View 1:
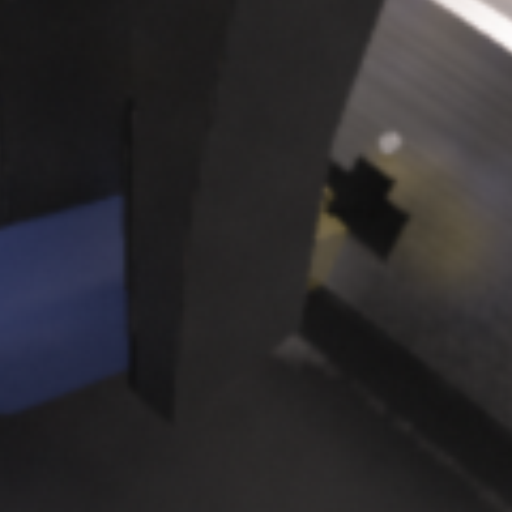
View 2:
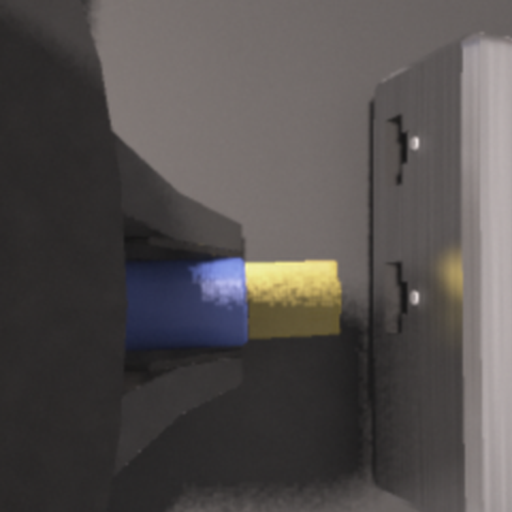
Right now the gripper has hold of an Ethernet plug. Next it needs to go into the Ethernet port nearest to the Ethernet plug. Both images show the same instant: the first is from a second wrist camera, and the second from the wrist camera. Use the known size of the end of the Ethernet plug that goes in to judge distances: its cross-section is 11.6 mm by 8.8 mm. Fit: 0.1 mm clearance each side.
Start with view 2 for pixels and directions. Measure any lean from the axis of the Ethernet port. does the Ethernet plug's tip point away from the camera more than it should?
no
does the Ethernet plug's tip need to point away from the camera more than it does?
yes
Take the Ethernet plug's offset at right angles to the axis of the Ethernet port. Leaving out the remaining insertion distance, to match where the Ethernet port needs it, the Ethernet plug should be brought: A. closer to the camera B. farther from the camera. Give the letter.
A
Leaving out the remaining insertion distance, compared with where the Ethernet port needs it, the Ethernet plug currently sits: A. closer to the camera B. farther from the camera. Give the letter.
B
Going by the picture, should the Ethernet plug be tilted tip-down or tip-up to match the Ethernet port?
tip-down
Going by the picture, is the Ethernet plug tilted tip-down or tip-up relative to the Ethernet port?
tip-up
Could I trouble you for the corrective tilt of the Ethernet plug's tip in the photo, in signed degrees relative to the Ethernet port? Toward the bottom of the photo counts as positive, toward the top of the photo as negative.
+1.9°
